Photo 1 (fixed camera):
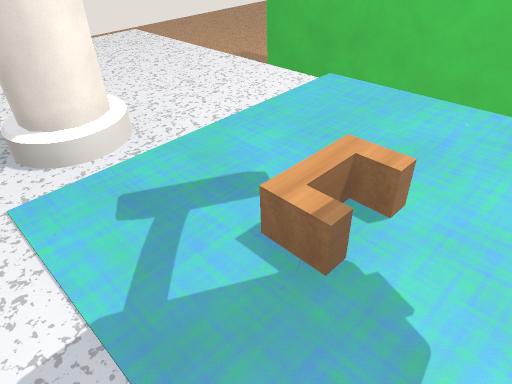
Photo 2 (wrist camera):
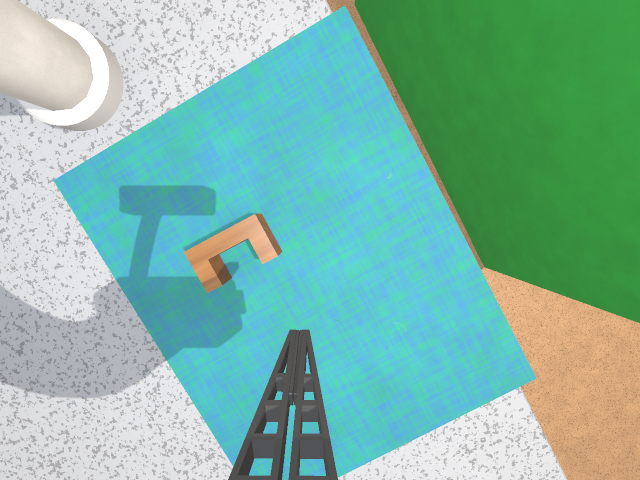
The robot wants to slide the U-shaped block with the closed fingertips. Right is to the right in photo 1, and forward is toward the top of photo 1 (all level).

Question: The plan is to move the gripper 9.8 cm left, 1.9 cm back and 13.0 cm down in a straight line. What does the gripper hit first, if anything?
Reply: Nothing
